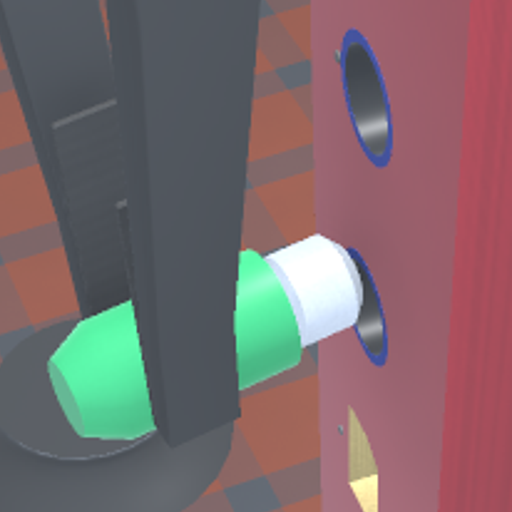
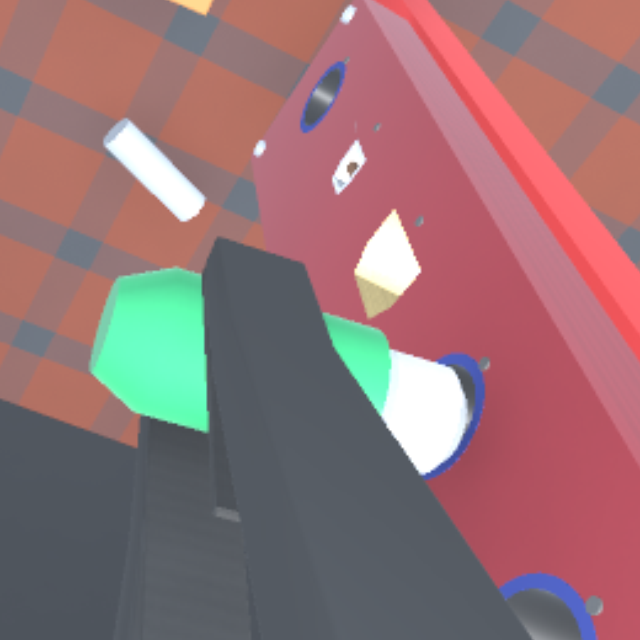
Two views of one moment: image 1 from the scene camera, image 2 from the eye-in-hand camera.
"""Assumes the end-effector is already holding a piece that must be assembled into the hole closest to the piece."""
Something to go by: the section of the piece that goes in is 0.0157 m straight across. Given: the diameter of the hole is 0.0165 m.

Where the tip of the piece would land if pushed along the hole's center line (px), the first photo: [358, 271]
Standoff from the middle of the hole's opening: 2.3 mm
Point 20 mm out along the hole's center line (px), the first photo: [249, 340]
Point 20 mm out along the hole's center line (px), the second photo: [325, 364]
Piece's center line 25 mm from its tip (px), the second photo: [282, 376]
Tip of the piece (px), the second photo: [445, 424]
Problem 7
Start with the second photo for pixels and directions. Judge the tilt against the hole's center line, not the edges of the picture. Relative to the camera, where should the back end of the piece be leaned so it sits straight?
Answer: Toward the camera
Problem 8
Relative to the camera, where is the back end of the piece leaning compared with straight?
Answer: Away from the camera
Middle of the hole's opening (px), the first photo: [364, 307]
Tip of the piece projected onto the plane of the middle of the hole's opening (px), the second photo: [458, 429]
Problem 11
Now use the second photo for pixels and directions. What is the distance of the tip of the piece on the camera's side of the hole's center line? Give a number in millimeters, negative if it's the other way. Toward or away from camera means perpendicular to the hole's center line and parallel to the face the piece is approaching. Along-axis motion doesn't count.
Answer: 6.3
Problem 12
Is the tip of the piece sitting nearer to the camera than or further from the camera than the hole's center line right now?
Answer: Nearer
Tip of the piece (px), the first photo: [345, 274]
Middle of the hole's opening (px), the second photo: [436, 415]
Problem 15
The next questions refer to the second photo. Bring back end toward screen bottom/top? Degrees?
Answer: Toward screen top, 8°
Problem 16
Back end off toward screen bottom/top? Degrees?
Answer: Toward screen bottom, 8°
